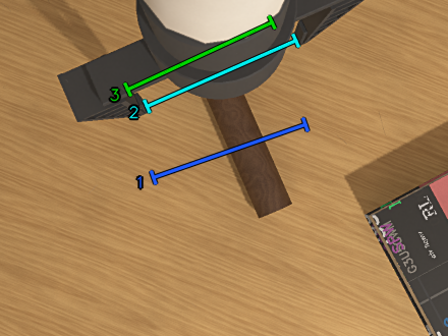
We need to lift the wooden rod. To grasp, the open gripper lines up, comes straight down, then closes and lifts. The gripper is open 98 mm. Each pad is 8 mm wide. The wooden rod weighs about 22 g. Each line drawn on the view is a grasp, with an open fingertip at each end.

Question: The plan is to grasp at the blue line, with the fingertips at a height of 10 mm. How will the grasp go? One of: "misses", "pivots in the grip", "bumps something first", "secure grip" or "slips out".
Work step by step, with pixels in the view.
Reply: Open fingertips: [153, 177] and [305, 124]
Way in: clear.
The fingers overlap it by 12 mm from their tips.
Width at the pads: 21 mm
Once gripped, the pads press on it head-on.
Weight: about 22 g
Center of mass: [243, 138], 4 mm horizontally from the middle of where it's gripped
The pads can hold that.
Answer: secure grip
